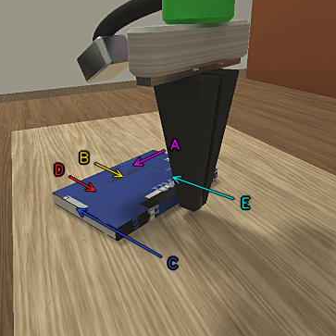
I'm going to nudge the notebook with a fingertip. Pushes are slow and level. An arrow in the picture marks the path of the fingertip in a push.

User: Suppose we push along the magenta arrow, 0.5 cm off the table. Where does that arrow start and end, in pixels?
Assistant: From (164, 150) to (134, 164)

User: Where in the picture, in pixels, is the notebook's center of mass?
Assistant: (139, 185)

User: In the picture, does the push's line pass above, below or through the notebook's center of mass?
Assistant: Above it

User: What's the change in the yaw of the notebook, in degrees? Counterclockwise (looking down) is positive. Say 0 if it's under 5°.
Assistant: 14
